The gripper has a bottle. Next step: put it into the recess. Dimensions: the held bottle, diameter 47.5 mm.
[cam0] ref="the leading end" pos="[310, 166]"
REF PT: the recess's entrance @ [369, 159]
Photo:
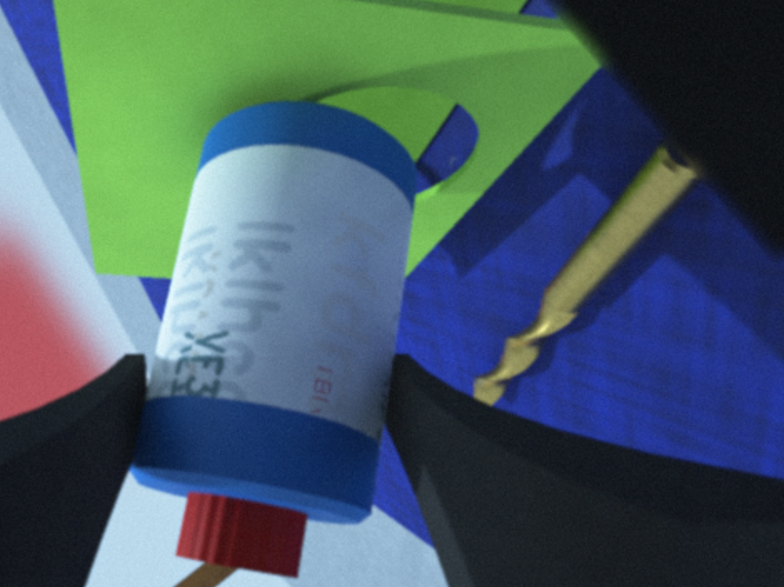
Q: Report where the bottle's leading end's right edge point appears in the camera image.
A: [409, 174]
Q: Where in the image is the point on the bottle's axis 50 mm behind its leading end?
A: [270, 381]
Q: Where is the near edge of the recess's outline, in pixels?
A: [371, 87]
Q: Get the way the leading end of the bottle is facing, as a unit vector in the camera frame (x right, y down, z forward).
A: [0.18, -0.96, 0.24]
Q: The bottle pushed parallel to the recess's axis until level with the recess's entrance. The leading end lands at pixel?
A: [309, 144]
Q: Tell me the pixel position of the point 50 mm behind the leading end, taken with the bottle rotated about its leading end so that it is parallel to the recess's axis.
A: [317, 384]
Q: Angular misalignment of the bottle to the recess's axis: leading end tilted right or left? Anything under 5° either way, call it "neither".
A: right
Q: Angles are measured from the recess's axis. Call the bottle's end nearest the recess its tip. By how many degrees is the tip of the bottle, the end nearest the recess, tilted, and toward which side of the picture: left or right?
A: 11.0° to the right
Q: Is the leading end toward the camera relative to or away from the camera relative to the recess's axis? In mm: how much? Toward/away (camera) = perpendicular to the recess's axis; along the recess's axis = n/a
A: toward, 7.8 mm
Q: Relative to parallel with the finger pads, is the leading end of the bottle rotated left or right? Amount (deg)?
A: right, 10.2°
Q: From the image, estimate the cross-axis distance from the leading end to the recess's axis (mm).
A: 15.6 mm
